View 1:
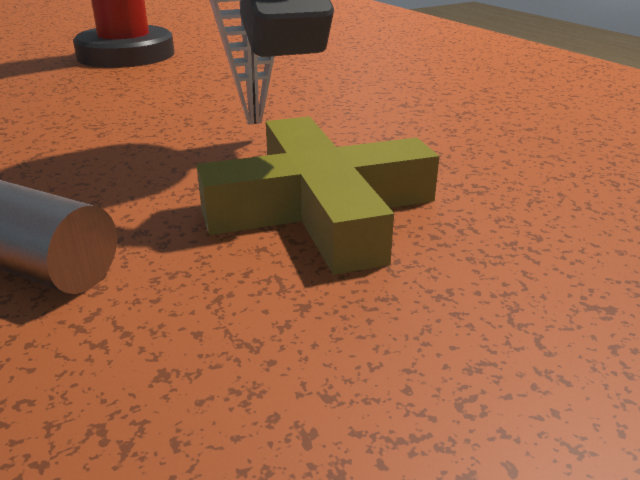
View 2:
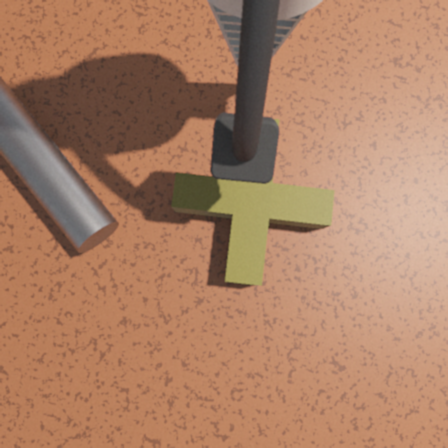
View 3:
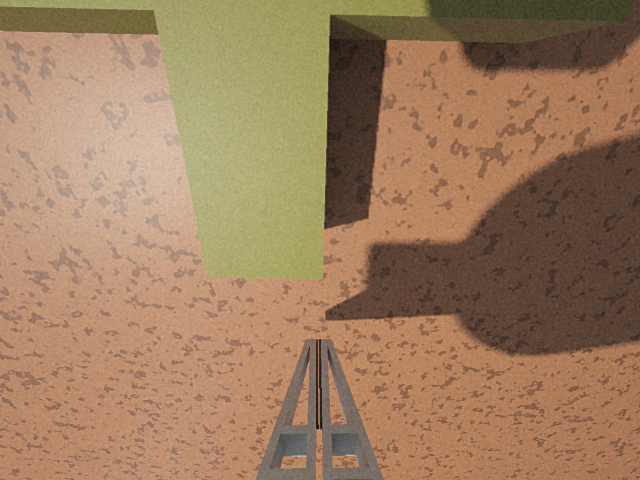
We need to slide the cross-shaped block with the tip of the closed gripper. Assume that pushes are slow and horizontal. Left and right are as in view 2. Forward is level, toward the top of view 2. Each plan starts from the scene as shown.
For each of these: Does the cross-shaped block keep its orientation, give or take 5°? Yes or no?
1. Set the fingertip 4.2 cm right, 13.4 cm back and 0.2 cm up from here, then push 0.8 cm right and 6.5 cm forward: No
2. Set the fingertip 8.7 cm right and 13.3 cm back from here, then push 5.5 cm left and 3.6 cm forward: No
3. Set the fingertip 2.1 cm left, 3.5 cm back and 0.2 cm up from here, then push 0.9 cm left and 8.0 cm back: No
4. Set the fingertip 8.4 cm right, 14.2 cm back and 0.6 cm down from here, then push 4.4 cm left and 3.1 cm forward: No
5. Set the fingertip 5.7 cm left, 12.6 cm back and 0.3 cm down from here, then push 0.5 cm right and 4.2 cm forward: No
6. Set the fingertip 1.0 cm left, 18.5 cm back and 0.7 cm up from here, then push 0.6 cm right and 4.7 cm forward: Yes
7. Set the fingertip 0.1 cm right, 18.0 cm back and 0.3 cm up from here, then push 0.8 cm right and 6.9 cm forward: No
